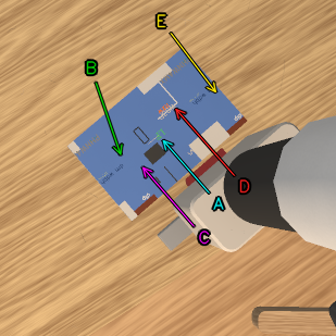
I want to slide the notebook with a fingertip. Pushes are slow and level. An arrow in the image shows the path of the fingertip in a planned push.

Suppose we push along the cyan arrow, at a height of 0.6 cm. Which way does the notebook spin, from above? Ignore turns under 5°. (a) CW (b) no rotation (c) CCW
b
